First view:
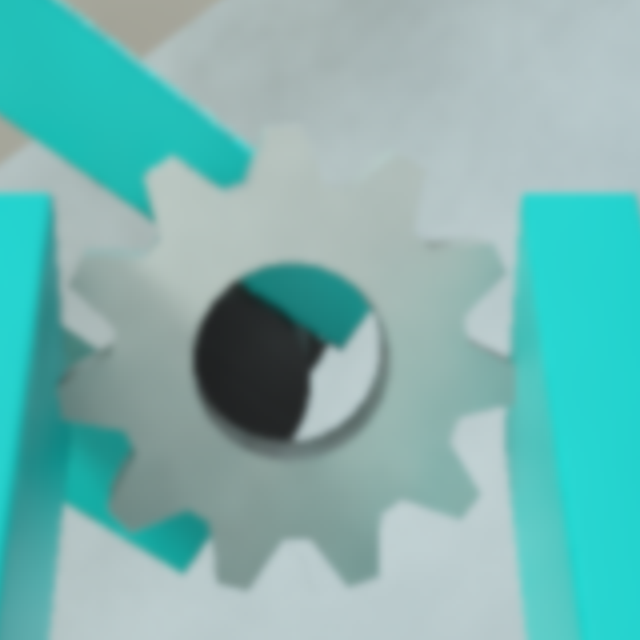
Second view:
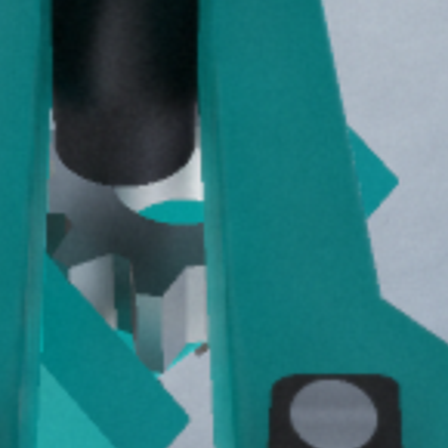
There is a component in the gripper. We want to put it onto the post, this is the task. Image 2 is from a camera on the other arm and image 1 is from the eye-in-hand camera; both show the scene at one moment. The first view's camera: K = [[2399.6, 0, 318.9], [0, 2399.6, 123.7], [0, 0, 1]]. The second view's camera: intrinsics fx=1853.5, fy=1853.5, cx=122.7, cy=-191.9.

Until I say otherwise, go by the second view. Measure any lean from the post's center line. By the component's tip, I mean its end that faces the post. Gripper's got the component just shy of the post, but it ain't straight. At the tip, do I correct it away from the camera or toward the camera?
Away

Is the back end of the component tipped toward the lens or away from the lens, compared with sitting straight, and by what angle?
Away from the lens, 2.2°

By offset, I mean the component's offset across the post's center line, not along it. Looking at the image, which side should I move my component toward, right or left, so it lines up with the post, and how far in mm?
Left, 4.9 mm

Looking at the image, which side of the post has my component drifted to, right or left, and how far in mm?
Right, 4.9 mm

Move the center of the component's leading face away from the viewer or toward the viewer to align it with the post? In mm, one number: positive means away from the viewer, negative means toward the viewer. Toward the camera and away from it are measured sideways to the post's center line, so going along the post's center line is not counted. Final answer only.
-1.7

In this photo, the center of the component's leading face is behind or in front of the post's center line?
Behind
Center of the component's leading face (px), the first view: (284, 347)
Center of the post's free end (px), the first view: (223, 386)
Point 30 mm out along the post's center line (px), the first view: (208, 452)
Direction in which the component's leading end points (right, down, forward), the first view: [-0.06, -0.01, 1.00]
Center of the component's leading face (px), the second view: (182, 173)
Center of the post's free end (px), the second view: (124, 139)
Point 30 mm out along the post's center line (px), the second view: (124, 401)
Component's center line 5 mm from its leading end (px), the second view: (183, 217)
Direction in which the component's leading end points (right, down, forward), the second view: [-0.03, -0.86, -0.52]
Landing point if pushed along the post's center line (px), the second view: (183, 127)
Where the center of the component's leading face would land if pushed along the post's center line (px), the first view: (284, 339)
